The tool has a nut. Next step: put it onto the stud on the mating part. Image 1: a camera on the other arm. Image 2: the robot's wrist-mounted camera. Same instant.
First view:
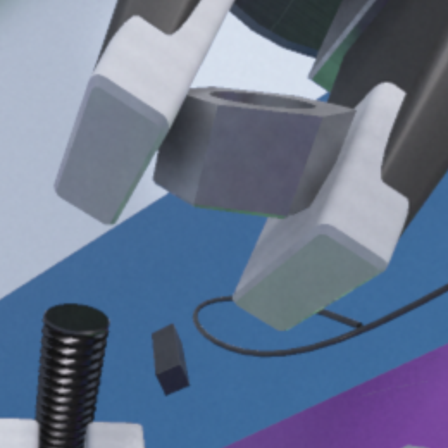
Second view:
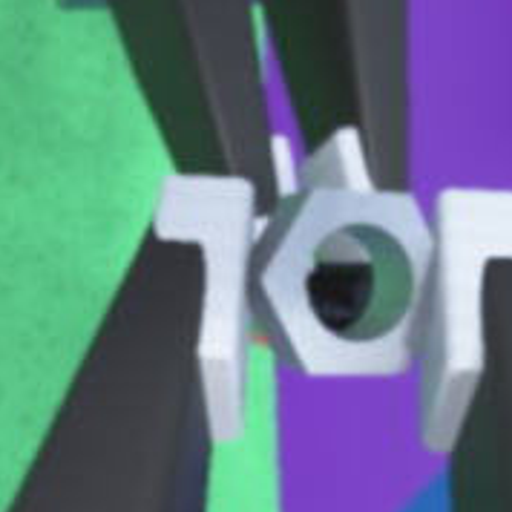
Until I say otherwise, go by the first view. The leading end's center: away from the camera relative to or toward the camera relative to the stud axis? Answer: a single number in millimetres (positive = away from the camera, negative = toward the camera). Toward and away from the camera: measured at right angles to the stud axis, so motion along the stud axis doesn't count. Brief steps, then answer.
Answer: The first view: leading end at [234, 194], stud at [76, 316]
The second view: leading end at [324, 281], stud at [390, 302]
Let g be the gap along the axis, d the offset away from the first view's camera, and s the offset to the right in the first view
s ≈ 12.9 mm
In the first view it looks 11.7 mm out along the axis: 0.91 g + 0.41 d - 0.05 s = 11.7
In the second view it looks -1.2 mm across the axis (down is positive): 1.0 d + 0.05 s = -1.2
Solving: g = 14.4 mm, d = -1.8 mm
=> -1.8
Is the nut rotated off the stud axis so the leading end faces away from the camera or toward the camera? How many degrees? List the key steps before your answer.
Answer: If it were straight, the nut would be seen about 78° from end-on
It's seen about 78° from end-on
Its back end leans 78 - 78 = 0°
=> 0 deg
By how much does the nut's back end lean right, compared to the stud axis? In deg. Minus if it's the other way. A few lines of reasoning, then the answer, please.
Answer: Leading end at [234, 194]
10 mm back along its center line: [276, 47]
If it were straight, that would be at [276, 47]
The difference has a component of 0.0 px left
At about 13.48 px/mm, that's 0.0 / 13.48 = 0.0 mm
Its back end leans asin(0.0 / 10) = 0° that way
=> 0
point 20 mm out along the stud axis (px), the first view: [104, 96]
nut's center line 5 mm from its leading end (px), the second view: [350, 282]
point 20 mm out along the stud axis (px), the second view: [506, 312]
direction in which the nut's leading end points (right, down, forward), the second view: [-0.37, -0.06, 0.93]
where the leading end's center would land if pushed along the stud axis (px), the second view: [266, 278]
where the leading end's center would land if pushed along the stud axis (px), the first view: [190, 342]
